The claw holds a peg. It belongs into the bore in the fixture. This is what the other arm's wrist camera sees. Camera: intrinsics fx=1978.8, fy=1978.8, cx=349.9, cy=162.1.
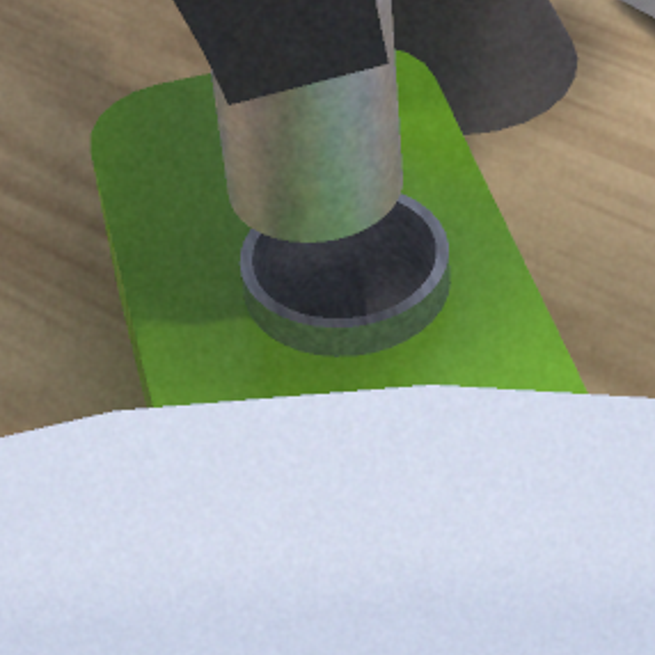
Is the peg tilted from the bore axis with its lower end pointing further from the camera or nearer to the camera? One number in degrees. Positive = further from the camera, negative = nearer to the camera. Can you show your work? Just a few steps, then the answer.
If it were straight, the peg would be seen about 50° from end-on
It's seen about 50° from end-on
Its back end leans 50 - 50 = 0°
Answer: 0
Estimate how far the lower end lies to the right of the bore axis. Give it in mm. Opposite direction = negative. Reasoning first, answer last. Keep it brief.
Lower end at (315, 183), bore at (344, 253)
Gap along the axis ≈ 11.4 mm
Pushed straight in, it lands at (322, 253)
Its miss has a component of 21.3 px to the left
Scale that way ≈ 8.07 px/mm
Offset = 21.3 / 8.07 = 2.6 mm
Answer: -2.6
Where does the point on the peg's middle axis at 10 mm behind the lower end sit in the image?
(308, 118)
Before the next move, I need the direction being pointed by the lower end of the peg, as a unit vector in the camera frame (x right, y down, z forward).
[0.07, 0.76, 0.64]
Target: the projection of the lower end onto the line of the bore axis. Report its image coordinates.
(337, 183)
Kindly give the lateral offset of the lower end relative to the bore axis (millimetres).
2.7 mm
